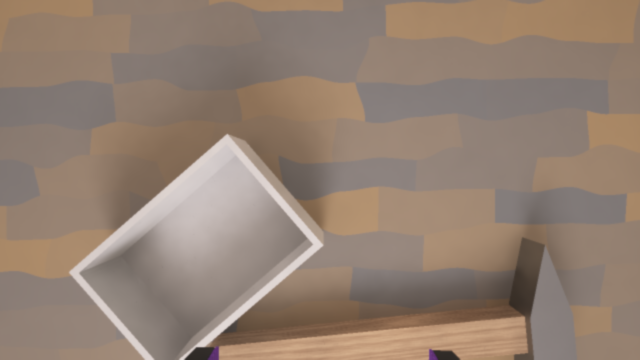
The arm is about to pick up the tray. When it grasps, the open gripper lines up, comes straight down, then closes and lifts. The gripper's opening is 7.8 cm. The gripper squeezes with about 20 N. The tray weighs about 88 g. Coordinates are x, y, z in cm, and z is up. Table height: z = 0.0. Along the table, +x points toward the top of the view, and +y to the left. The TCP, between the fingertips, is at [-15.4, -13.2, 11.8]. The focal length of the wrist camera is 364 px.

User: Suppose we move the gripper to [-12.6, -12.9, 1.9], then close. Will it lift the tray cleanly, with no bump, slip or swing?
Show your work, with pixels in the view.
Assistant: Open fingertips: [258, 233] and [379, 234]
Their height above the table: 1.9 cm
Way in: clear.
The fingers overlap it by 2.7 cm from their tips.
Width at the pads: 0.8 cm
Once gripped, the pads press on it about 20° from head-on.
Weight: about 88 g
Center of mass: [211, 248], 7.0 cm horizontally from the middle of where it's gripped
The pads can hold that.
Answer: Yes
